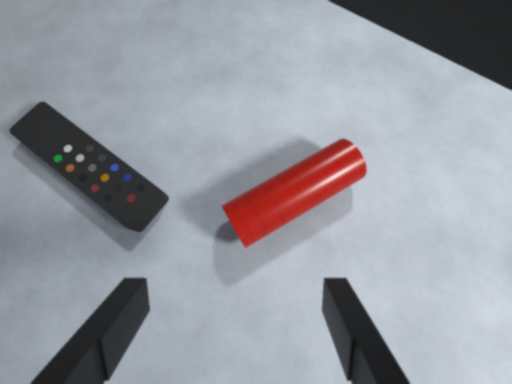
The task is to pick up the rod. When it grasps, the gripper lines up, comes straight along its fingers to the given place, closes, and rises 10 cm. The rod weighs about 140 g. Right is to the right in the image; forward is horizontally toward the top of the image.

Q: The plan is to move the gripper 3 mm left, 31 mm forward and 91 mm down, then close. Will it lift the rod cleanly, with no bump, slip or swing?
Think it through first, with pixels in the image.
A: Open fingertips: (191, 245) and (290, 245)
Their height above the table: 12 mm
Way in: clear.
The fingers overlap it by 16 mm from their tips.
They only catch its edge, so the first finger pushes it aside.
Answer: No
